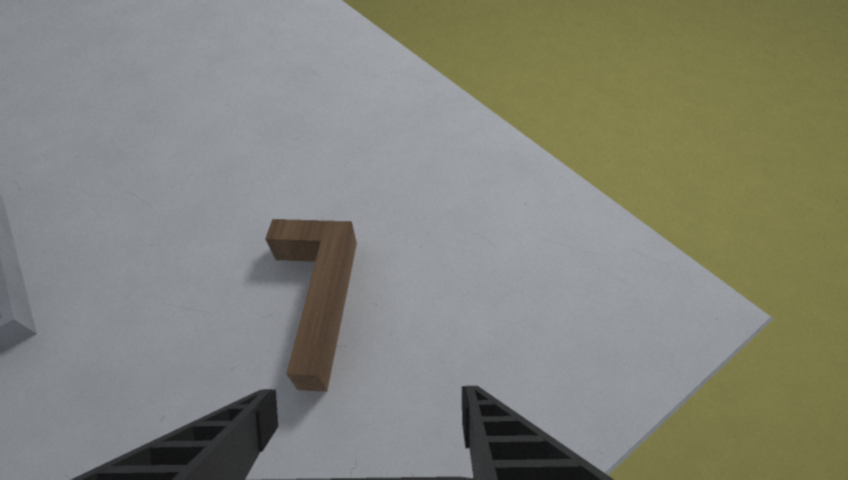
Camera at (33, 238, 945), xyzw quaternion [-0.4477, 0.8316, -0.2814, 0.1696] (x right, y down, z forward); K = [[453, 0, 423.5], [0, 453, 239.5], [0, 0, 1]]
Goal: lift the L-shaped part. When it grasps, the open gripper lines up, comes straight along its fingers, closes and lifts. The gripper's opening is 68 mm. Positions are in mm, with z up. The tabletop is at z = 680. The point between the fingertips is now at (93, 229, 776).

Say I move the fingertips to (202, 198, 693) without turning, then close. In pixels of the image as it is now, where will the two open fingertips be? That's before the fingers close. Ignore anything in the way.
(297, 284) and (399, 282)

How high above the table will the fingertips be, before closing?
13 mm

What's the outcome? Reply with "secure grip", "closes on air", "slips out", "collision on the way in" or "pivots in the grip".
secure grip

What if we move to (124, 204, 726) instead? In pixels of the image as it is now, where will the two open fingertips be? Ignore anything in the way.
(329, 362) and (462, 359)

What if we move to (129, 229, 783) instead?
(240, 327) and (410, 324)

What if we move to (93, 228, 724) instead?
(312, 443) and (460, 440)

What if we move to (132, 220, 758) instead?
(276, 338) and (426, 335)

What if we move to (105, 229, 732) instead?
(296, 419) and (443, 416)

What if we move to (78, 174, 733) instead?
(428, 401) and (575, 398)

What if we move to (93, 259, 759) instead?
(217, 466) and (396, 464)

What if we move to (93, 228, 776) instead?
(281, 405) and (464, 402)
